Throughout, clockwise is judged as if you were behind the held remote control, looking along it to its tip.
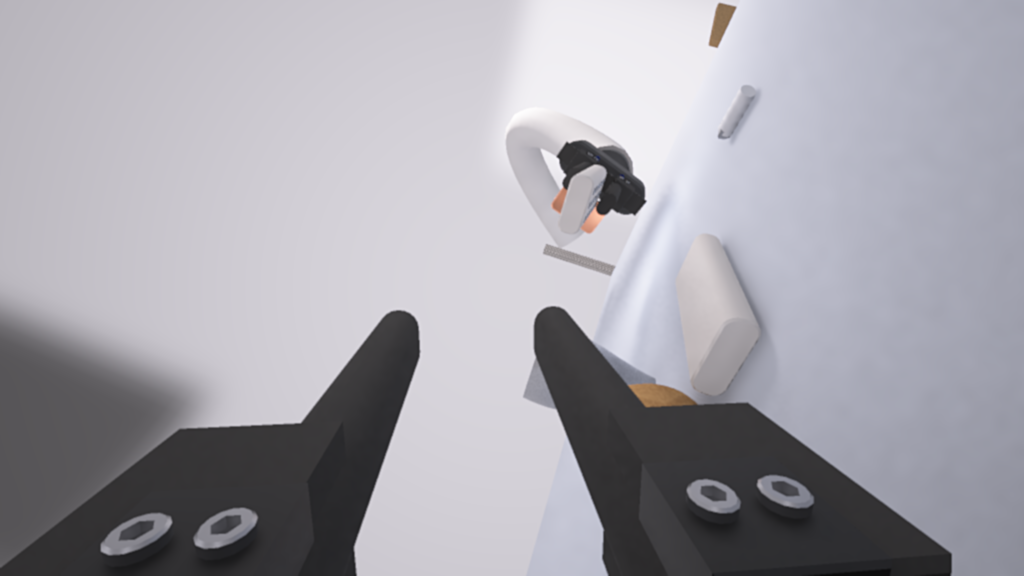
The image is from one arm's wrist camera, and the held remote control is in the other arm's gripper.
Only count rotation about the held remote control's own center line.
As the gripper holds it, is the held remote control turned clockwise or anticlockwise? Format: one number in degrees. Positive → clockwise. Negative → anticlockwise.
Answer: +19
